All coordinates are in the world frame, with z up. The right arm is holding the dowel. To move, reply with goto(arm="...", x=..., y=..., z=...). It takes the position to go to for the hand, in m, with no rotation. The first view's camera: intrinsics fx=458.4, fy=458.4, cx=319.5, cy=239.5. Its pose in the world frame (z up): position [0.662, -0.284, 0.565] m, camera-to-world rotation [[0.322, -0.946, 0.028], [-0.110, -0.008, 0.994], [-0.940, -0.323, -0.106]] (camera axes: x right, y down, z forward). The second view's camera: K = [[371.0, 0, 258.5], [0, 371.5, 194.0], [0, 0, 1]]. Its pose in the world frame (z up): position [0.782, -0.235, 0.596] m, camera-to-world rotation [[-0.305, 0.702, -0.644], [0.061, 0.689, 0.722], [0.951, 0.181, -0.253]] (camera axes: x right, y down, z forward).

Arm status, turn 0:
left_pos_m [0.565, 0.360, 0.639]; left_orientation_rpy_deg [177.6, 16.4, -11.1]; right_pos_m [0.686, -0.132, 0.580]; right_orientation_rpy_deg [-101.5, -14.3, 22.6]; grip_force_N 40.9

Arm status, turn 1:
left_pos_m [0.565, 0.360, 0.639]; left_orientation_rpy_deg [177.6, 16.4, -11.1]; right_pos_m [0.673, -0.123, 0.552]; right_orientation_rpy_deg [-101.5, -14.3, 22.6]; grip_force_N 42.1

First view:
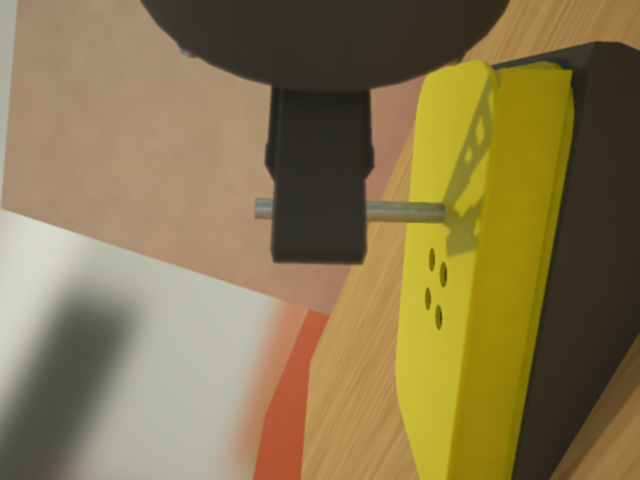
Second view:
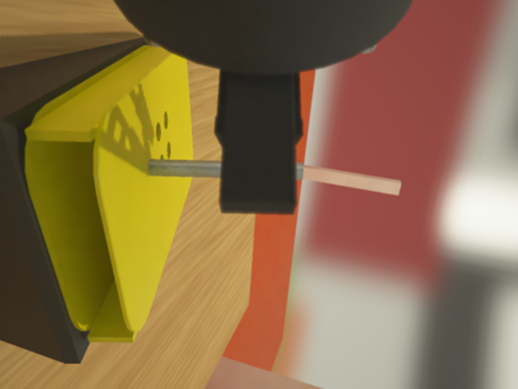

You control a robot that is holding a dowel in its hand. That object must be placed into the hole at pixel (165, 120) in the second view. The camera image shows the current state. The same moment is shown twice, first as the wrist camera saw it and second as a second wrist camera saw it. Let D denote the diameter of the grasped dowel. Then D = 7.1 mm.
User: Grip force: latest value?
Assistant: 42.1 N

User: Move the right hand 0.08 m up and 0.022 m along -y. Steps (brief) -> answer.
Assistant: Now at [0.673, -0.123, 0.552]
Move by [0.000, -0.022, 0.080]
x: 0.673 + 0.000 = 0.673
y: -0.123 - 0.022 = -0.145
z: 0.552 + 0.080 = 0.632
So: goto(arm="right", x=0.673, y=-0.145, z=0.632)
